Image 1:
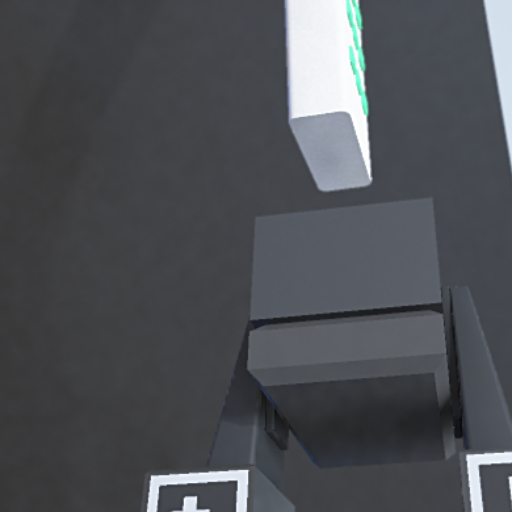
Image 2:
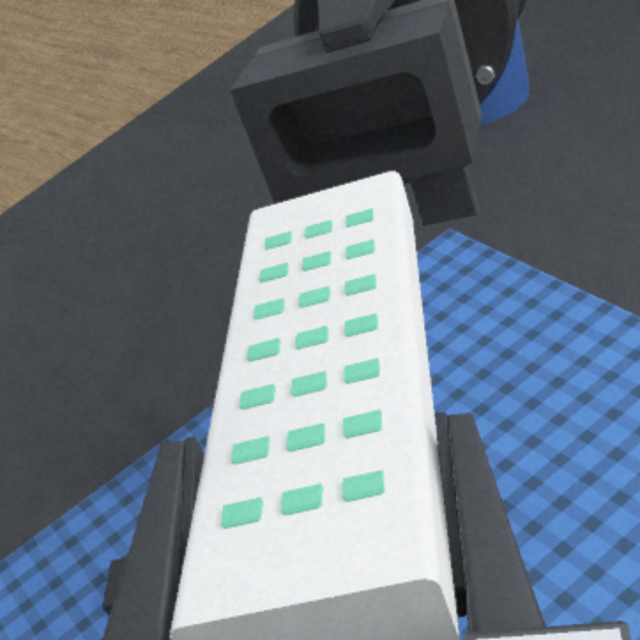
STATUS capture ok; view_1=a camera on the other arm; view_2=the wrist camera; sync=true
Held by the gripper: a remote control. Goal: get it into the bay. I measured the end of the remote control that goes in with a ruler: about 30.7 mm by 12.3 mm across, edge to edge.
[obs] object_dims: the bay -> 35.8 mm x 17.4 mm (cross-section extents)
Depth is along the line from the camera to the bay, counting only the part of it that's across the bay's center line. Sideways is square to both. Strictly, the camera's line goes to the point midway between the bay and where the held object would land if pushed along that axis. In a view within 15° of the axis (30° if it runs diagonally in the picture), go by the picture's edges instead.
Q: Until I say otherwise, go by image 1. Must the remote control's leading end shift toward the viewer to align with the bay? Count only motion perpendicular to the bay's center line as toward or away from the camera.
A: Yes
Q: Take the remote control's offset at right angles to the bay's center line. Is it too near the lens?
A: No
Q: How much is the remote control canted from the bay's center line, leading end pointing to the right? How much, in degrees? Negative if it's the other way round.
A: +2
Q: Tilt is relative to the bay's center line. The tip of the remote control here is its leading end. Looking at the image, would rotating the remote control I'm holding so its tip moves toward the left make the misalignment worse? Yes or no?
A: No
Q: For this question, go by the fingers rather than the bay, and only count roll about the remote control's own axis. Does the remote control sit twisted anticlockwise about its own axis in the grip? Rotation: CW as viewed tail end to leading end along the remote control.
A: Yes
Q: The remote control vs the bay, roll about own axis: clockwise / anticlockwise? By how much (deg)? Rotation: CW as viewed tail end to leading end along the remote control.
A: 1° clockwise
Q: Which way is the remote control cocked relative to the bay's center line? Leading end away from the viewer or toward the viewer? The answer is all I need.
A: Away
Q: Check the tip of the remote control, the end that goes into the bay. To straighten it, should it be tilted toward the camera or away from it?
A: Toward the camera
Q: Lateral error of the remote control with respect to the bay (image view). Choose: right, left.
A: Left
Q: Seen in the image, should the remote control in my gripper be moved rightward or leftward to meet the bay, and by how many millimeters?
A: Rightward, 5 mm
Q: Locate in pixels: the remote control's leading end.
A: (333, 155)
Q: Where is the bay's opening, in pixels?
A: (363, 281)
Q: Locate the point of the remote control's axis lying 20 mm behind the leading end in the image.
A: (328, 75)
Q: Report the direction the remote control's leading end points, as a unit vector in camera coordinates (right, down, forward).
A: [0.06, 0.95, -0.31]
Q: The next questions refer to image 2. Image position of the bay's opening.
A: (351, 126)
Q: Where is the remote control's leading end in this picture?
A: (331, 219)
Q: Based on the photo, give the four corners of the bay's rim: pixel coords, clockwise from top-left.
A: (263, 108), (419, 67), (440, 145), (290, 180)
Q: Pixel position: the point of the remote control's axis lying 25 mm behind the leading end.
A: (328, 281)
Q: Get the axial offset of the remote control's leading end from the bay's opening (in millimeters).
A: 32
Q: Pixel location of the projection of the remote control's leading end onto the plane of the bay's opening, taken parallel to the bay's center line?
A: (358, 150)
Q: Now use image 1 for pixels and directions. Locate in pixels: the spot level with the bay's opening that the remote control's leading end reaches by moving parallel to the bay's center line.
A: (334, 284)
